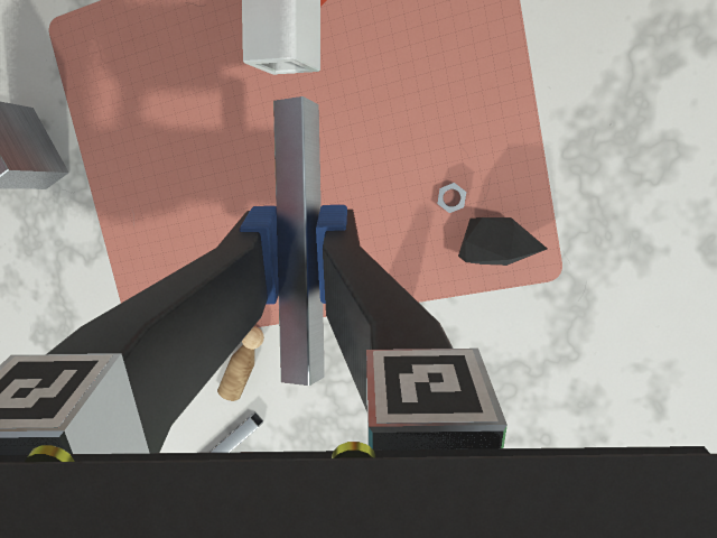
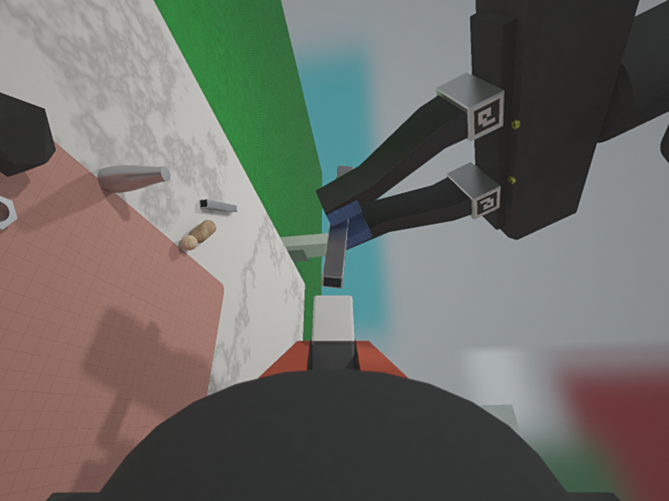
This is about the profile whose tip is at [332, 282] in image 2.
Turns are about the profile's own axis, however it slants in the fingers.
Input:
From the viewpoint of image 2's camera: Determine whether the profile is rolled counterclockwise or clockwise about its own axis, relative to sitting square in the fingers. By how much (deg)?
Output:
Clockwise, 22.6°

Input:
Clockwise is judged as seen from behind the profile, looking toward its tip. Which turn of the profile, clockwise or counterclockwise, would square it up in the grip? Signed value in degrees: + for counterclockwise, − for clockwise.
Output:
-22.6
